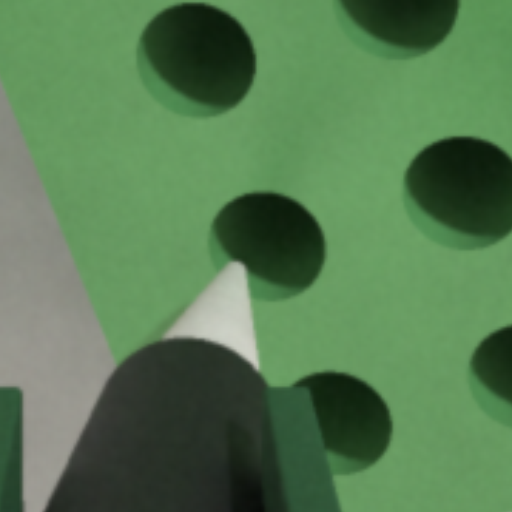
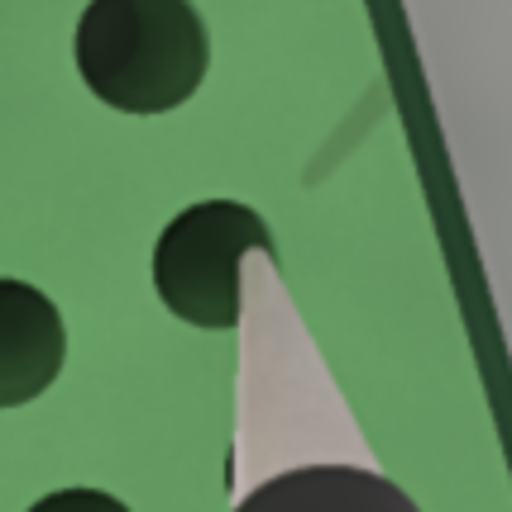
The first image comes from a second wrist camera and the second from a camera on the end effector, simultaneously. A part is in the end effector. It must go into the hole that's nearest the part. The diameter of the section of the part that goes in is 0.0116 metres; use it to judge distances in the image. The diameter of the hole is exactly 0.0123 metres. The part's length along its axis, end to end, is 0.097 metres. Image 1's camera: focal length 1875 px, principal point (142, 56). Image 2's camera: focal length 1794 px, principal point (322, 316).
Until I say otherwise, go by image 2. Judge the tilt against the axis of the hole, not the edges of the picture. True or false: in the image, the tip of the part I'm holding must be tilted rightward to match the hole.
False
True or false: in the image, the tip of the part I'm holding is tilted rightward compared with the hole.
True
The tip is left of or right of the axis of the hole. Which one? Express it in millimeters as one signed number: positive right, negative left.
+2.7
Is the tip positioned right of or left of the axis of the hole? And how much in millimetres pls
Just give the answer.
right, 2.7 mm
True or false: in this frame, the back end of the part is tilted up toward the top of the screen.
False
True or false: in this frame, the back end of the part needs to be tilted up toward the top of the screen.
True
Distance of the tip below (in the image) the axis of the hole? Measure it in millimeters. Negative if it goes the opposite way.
-1.1
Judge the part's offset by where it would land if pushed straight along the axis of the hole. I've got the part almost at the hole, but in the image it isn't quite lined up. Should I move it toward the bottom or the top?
bottom
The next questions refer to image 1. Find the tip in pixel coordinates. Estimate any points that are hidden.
(234, 272)
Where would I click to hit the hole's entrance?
(266, 246)
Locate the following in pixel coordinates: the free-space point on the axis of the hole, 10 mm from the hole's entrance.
(251, 287)
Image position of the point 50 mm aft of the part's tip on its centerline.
(191, 415)
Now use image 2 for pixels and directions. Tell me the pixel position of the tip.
(255, 259)
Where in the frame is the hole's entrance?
(218, 265)
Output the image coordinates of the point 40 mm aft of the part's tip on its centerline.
(301, 463)
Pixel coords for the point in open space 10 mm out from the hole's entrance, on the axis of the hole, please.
(237, 282)
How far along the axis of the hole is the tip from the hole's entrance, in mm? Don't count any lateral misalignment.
4.3 mm
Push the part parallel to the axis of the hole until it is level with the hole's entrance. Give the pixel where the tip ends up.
(247, 252)
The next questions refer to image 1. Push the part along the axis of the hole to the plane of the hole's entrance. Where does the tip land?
(241, 255)
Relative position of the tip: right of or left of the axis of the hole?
left
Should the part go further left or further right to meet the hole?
right
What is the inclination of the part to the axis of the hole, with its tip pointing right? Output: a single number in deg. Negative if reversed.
-1
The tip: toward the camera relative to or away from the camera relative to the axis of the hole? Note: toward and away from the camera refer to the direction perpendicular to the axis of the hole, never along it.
away
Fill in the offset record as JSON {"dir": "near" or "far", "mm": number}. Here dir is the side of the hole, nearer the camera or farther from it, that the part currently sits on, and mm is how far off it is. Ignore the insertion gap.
{"dir": "far", "mm": 2.0}
